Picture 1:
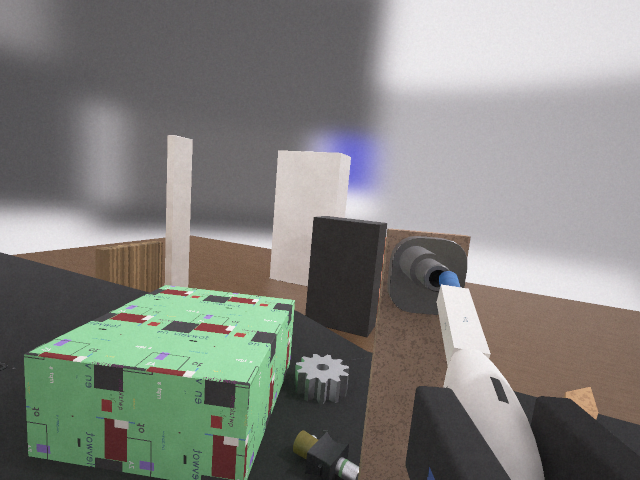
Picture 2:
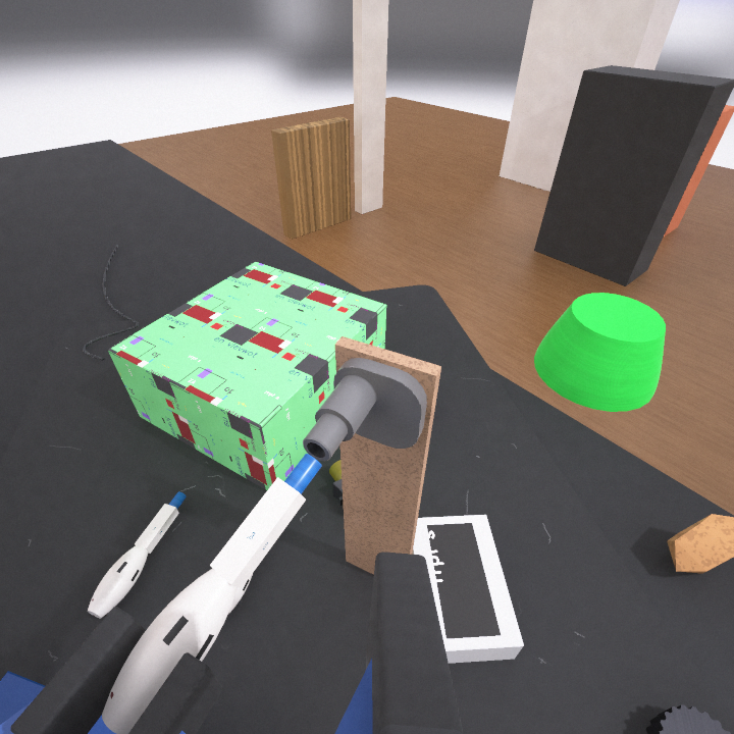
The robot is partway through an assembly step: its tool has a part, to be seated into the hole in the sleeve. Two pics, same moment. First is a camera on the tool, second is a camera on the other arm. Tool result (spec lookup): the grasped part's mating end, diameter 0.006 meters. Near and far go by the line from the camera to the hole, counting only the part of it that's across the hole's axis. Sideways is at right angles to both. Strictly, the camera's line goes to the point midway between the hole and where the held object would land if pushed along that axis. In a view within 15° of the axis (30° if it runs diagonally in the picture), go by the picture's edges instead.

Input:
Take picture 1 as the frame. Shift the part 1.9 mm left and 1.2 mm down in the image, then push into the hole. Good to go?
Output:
No. Swing the part's tail end 12° right and 17° up in the image, pivoting on its tip. Then make that move, and push it straight in.
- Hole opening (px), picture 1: [438, 278]
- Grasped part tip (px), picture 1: [448, 278]
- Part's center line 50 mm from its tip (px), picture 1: [479, 406]
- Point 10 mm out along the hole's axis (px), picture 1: [448, 286]
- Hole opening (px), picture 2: [316, 450]
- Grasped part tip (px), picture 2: [313, 459]
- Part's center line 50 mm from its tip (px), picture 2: [191, 622]
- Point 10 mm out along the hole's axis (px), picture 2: [298, 475]
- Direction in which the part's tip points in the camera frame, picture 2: [0.57, -0.73, 0.37]
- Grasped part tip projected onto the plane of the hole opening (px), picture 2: [320, 449]
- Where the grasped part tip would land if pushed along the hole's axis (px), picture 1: [443, 275]

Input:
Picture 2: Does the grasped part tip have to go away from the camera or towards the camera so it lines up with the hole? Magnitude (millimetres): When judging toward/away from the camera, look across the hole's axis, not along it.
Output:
Away, 2.0 mm

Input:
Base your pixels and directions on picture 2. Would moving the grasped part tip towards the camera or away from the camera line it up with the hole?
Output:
Away

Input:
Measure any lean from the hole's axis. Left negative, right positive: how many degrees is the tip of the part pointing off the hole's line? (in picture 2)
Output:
2°
